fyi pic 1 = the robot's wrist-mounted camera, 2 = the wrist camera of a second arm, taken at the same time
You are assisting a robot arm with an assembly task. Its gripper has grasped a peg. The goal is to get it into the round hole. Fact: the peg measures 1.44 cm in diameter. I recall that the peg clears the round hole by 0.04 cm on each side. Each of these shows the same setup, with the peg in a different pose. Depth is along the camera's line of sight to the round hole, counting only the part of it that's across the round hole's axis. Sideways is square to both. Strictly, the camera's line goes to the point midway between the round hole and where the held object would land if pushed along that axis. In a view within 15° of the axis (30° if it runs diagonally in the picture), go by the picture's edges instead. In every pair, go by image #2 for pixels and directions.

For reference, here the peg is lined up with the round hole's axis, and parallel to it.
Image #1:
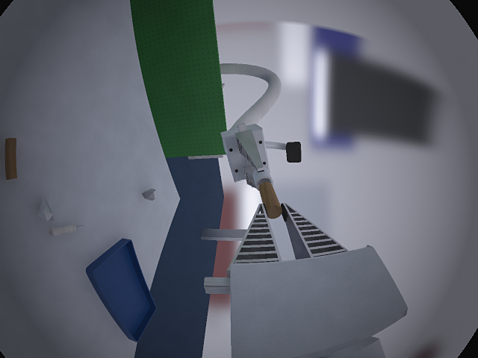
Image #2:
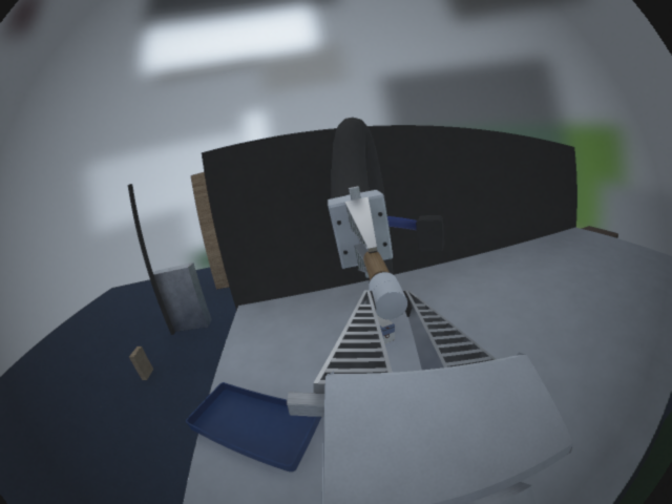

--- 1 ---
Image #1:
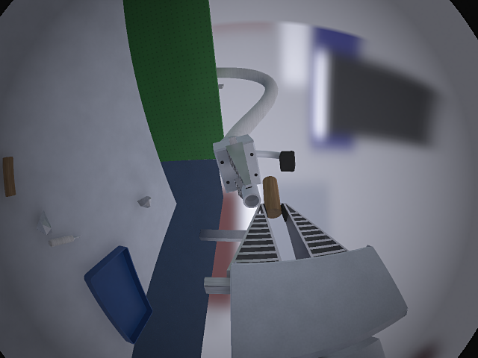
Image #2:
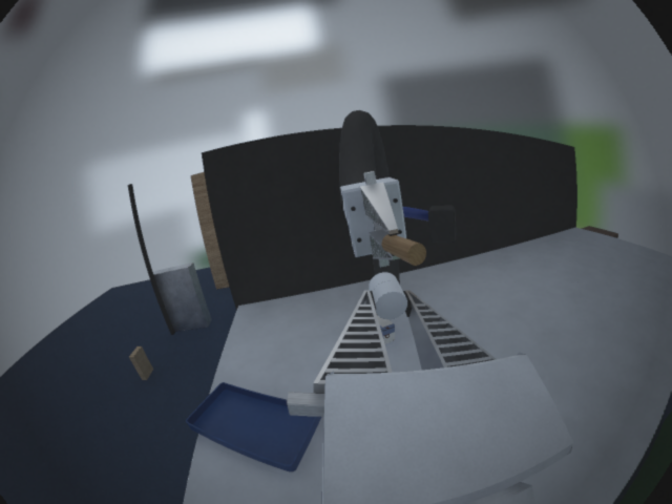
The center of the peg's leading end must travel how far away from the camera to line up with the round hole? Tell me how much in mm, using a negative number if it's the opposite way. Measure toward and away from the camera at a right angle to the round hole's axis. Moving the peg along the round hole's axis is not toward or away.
5

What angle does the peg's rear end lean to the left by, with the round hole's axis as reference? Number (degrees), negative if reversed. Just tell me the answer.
15.4
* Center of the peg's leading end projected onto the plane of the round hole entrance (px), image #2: (418, 256)

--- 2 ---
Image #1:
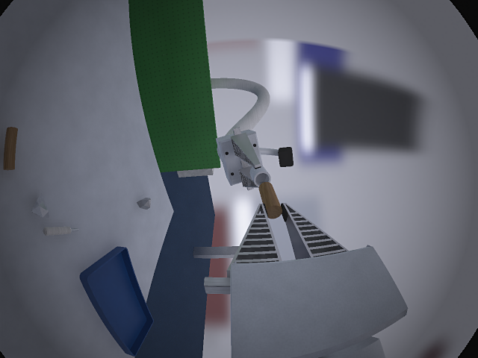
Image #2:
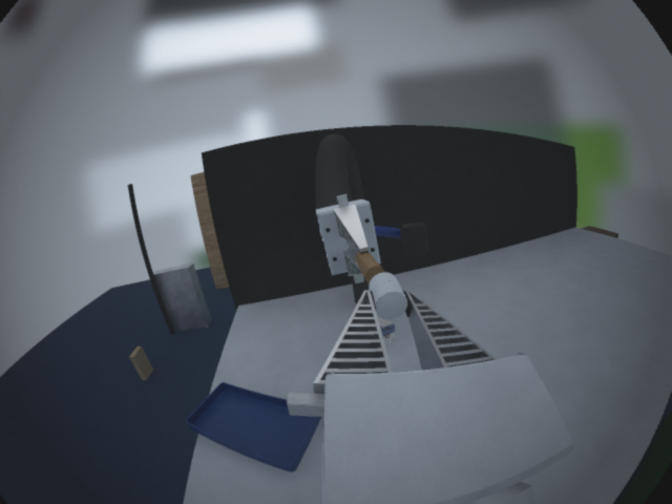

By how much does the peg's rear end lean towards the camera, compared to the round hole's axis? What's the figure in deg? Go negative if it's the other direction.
-2.6

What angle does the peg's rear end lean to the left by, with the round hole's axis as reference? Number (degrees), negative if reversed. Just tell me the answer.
6.6
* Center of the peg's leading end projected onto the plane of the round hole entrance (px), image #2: (379, 286)

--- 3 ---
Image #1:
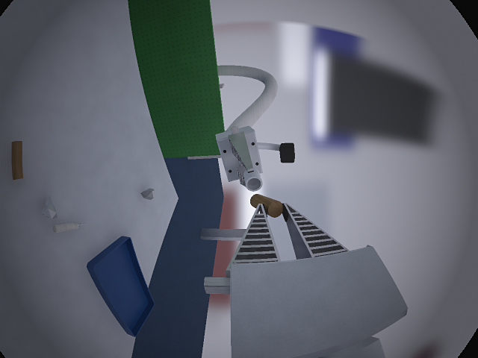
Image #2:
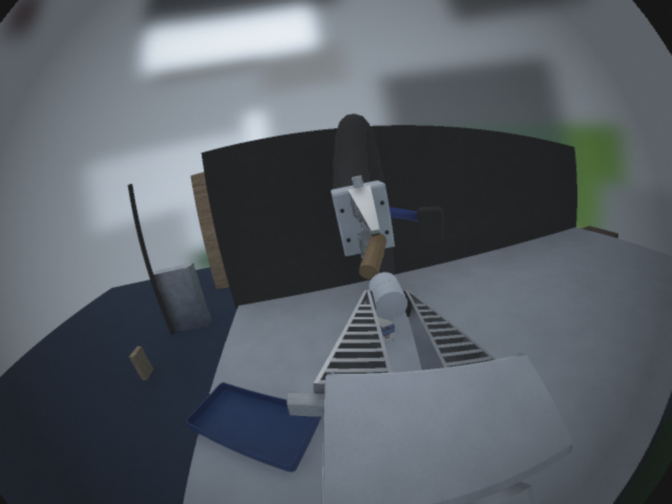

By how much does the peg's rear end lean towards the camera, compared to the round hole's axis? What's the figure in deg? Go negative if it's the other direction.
12.4

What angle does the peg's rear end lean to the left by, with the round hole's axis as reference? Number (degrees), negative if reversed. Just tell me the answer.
-25.8
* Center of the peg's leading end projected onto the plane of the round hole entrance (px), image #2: (373, 287)

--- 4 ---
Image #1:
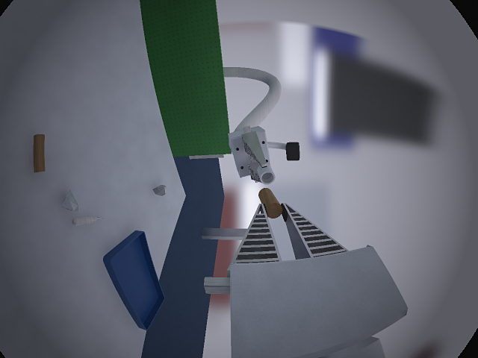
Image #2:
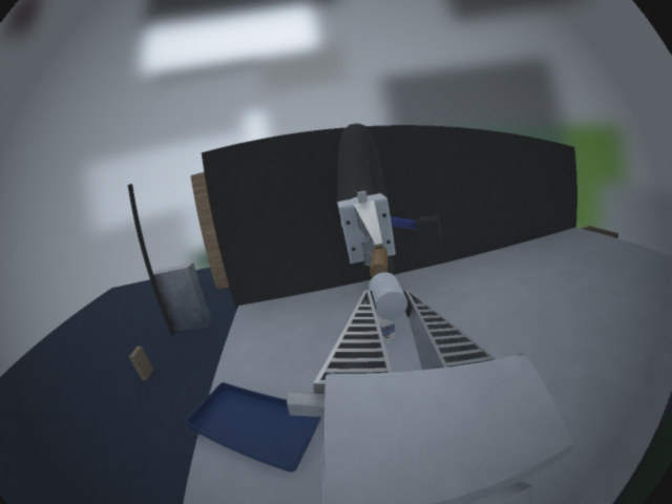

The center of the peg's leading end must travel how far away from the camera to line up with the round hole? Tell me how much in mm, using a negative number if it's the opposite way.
-11

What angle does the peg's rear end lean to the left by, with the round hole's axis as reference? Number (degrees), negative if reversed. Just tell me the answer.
-12.6
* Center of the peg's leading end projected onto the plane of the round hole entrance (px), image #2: (389, 298)

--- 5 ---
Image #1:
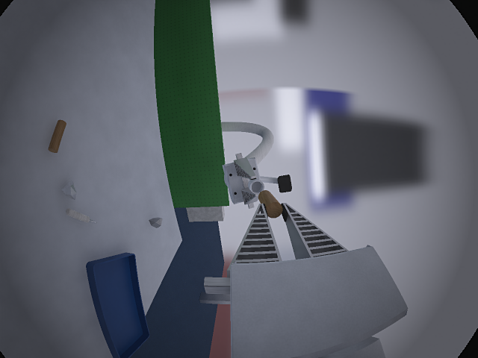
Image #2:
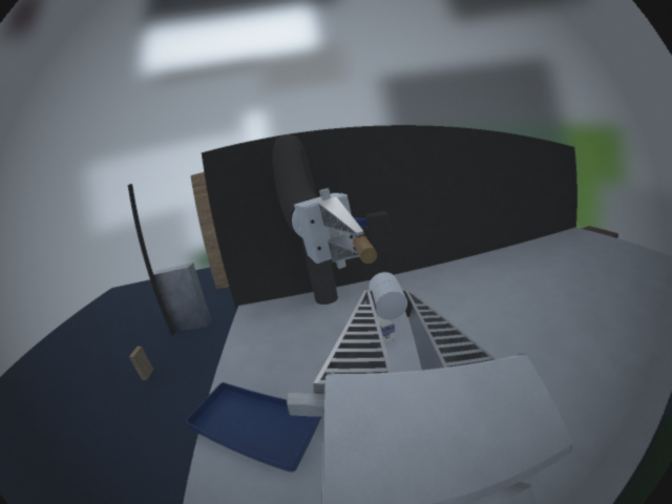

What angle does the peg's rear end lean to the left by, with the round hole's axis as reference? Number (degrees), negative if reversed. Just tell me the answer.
4.2
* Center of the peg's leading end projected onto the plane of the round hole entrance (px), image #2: (380, 286)
